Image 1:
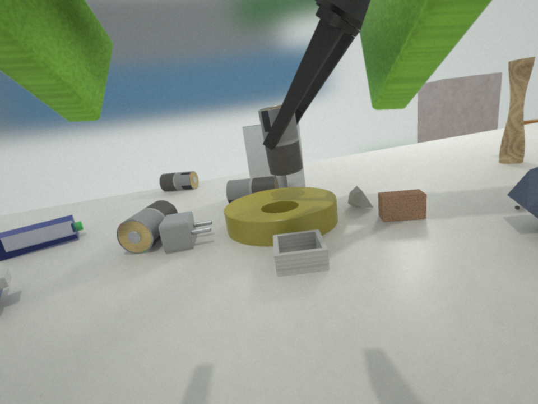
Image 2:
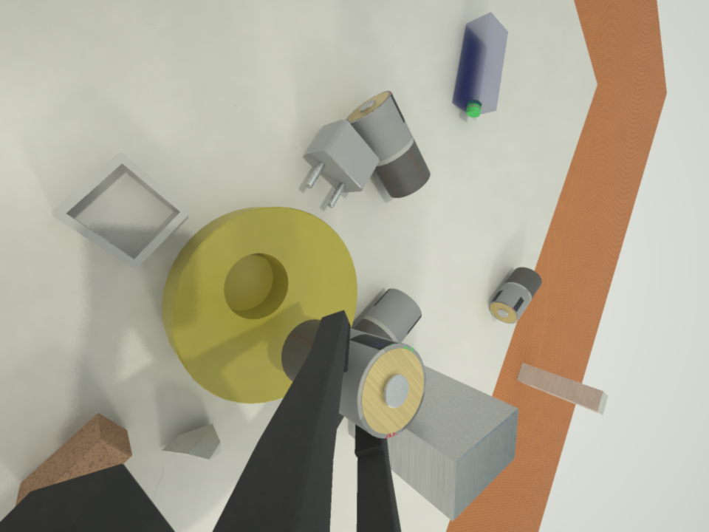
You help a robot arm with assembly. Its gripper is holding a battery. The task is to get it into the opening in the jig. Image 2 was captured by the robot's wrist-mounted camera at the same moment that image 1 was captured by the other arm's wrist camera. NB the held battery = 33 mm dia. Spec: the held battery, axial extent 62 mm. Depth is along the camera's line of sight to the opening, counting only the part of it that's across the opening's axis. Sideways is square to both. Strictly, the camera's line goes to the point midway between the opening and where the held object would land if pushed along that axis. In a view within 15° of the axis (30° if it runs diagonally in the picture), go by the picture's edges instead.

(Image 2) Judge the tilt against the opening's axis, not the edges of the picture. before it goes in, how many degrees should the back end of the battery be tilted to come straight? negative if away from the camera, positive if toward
-7°

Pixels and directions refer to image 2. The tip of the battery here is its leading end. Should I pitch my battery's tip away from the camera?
No.

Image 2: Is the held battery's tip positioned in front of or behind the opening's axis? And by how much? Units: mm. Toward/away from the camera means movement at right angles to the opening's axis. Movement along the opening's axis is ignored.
behind, 30.6 mm

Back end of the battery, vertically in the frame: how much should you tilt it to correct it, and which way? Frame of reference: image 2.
4°, down

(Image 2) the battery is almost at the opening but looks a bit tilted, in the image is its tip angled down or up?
its tip is angled down.

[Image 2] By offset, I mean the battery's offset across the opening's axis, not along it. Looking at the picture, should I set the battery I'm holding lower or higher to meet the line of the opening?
higher

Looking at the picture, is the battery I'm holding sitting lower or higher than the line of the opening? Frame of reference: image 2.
lower
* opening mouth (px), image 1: (279,206)
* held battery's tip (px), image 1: (286,170)
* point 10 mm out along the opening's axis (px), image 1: (278,196)
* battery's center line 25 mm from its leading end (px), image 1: (282,145)
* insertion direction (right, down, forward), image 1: [0.13, 0.95, 0.27]
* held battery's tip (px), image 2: (311,352)
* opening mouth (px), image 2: (258,286)
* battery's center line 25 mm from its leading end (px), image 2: (339,364)
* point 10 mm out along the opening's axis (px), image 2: (266,290)
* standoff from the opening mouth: 27.0 mm
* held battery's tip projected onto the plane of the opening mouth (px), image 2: (286,336)
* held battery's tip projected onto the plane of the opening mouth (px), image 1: (289,196)

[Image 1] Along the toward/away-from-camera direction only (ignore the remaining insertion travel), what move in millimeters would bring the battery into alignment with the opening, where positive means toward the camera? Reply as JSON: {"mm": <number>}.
{"mm": 32.8}

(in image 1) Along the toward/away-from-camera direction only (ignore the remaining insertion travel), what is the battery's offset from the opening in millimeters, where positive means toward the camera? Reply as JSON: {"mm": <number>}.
{"mm": -32.8}
